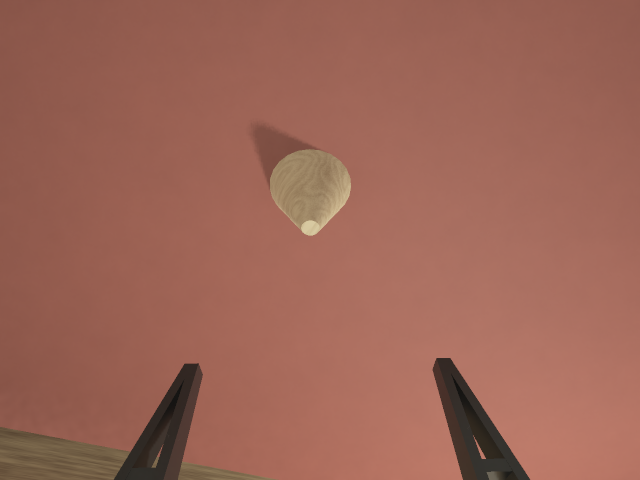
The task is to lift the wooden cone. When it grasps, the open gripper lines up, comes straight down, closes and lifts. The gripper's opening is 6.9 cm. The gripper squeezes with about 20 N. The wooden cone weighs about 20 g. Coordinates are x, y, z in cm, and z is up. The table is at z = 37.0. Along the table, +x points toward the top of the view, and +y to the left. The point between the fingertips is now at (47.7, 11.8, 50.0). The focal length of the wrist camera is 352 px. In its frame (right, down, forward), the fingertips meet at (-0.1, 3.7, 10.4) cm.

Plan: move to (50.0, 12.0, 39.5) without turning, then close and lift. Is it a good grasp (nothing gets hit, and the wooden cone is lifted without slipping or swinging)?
No.
